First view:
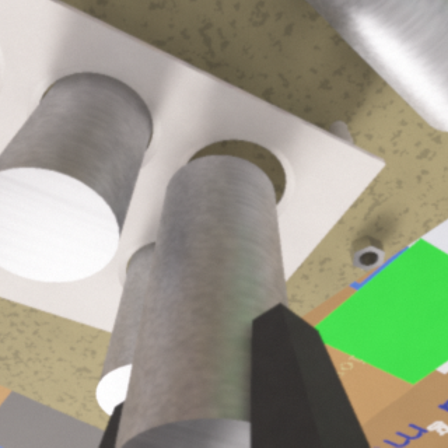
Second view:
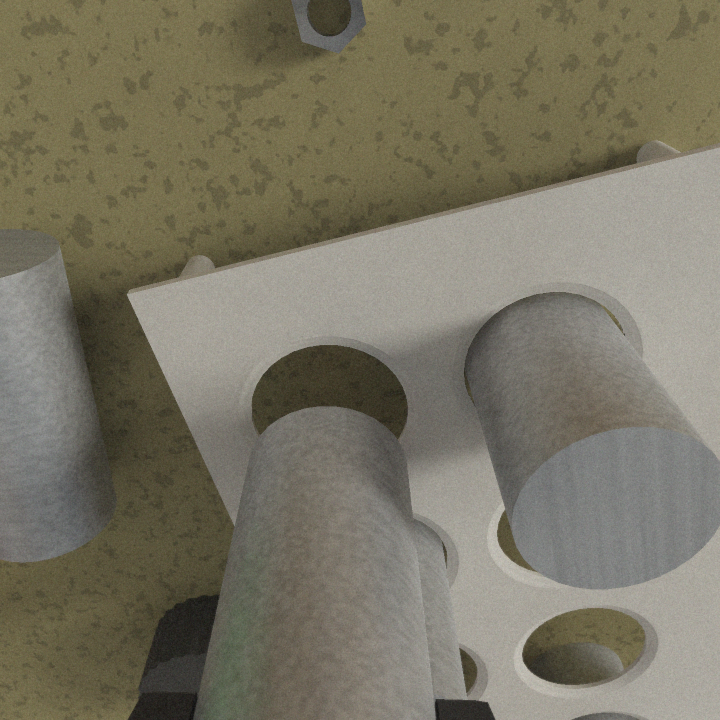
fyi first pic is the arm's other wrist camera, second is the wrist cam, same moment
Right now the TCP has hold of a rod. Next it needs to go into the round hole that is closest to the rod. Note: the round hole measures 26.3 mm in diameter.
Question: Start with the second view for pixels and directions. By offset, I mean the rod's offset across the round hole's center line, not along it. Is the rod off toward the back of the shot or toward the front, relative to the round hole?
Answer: Toward the back
